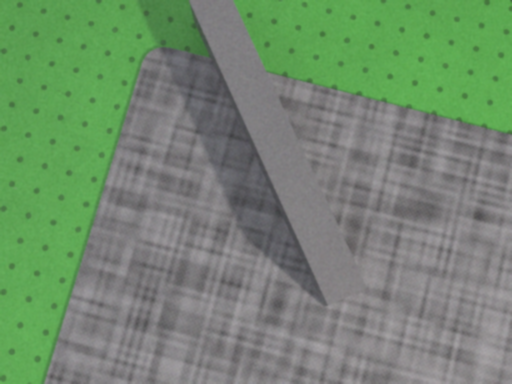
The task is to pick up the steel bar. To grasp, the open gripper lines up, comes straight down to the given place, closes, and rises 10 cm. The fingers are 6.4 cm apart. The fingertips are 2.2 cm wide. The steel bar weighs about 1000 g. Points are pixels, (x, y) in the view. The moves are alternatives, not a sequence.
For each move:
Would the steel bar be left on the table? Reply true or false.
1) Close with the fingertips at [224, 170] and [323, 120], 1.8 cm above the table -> false
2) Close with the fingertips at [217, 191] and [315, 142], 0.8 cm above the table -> false
